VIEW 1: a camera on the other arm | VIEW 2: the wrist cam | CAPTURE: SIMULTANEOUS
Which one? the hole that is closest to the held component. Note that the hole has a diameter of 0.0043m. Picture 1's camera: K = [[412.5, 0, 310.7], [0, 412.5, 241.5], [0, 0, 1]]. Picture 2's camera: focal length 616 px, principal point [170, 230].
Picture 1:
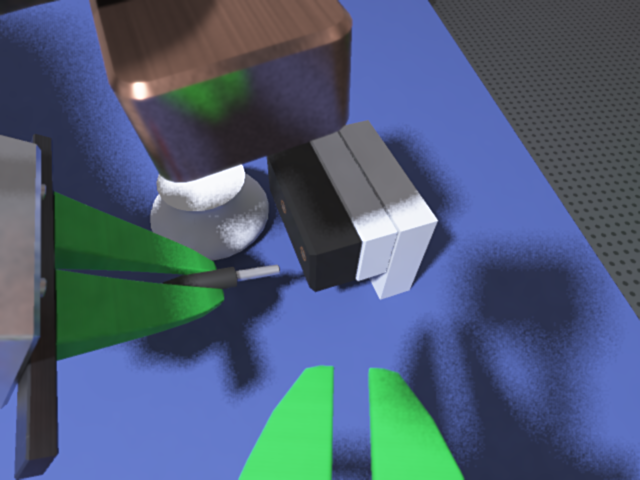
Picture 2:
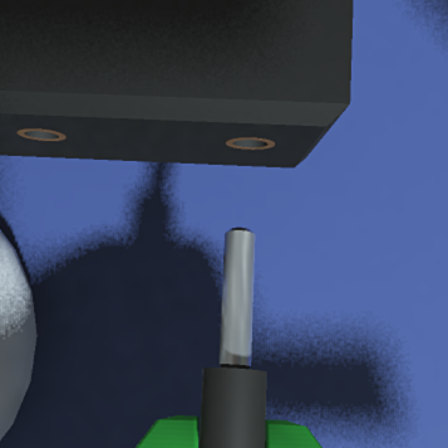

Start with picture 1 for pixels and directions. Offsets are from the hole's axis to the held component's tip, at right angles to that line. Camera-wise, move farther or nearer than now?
Nearer
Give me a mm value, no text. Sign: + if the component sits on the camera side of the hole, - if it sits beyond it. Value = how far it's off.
-5.7
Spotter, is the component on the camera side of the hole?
No
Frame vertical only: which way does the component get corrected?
Toward the top
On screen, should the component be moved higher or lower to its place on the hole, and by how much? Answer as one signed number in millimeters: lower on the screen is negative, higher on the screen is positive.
+3.1 mm
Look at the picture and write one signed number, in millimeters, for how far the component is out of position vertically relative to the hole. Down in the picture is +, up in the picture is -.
+3.1 mm
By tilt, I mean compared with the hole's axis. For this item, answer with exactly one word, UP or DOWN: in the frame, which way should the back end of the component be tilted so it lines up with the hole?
DOWN
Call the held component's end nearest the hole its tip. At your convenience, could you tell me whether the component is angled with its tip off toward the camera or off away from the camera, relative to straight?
Away
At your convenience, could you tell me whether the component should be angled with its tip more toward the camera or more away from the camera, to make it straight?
Toward
